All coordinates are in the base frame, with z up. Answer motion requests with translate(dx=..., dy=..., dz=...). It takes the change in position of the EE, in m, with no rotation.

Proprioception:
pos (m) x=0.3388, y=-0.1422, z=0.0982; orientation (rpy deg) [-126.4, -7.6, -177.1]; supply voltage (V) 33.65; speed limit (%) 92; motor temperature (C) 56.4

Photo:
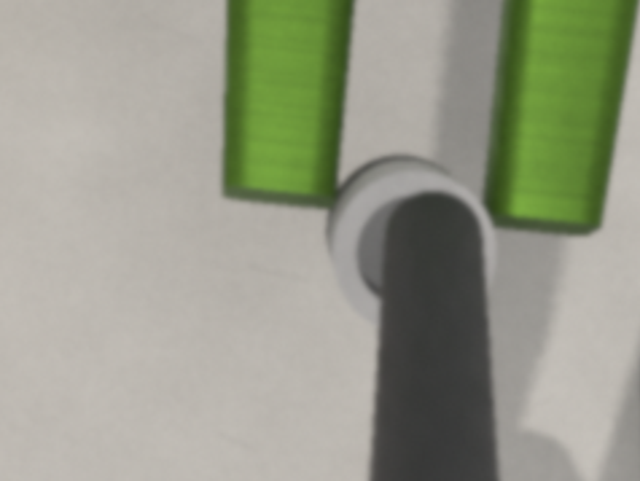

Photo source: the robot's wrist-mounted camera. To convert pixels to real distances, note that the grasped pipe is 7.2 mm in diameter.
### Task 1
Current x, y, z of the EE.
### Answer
x=0.3388, y=-0.1422, z=0.0982
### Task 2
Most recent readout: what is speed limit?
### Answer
92%
